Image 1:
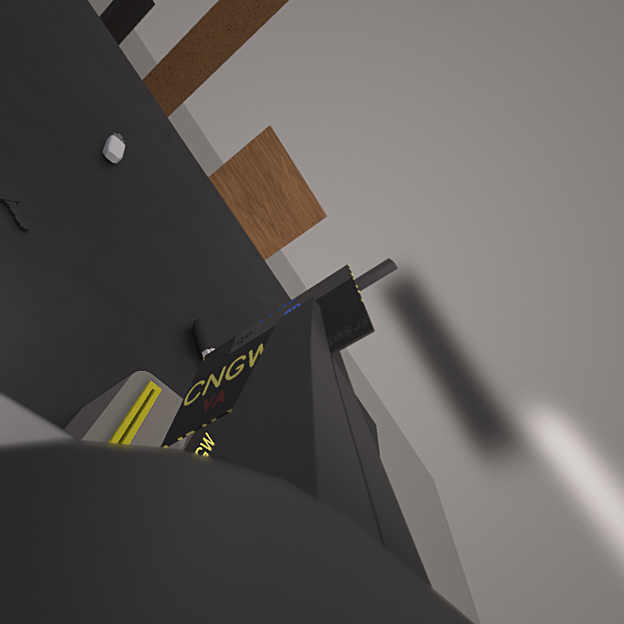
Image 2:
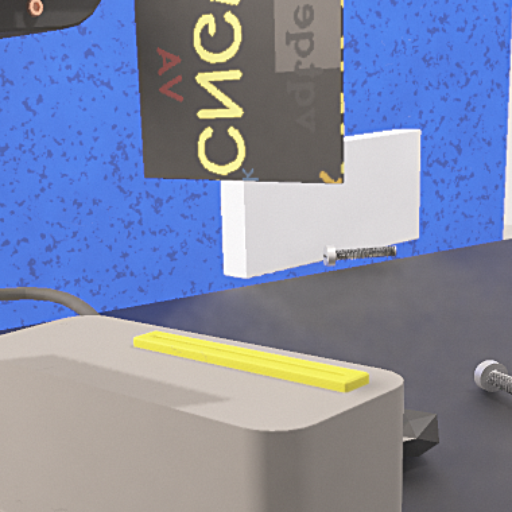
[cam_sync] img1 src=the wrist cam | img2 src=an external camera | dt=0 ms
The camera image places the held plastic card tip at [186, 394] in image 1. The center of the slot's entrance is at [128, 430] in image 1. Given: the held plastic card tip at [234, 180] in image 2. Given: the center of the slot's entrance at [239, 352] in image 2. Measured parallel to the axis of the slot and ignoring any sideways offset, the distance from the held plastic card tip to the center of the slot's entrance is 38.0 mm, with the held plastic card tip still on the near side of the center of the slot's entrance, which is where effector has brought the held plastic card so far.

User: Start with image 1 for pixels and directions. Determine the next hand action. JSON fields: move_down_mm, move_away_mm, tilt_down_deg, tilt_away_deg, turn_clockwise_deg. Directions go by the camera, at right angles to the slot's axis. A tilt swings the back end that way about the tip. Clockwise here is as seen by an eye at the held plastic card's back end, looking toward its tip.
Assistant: {"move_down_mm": 0.0, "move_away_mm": 0.0, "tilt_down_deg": 0, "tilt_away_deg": 0, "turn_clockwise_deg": 0}
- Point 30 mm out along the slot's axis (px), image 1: [173, 402]
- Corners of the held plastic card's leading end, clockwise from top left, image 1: [203, 357], [204, 358], [162, 447], [160, 446]
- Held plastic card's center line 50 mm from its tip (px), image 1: [278, 338]
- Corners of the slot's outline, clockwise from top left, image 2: [152, 336], [157, 335], [344, 372], [339, 374]
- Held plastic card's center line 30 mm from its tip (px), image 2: [229, 32]
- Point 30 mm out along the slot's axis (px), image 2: [235, 218]
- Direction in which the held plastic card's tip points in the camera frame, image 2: [0.08, 0.96, 0.27]
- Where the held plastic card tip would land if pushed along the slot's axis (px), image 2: [239, 352]
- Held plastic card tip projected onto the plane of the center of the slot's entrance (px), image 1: [128, 430]
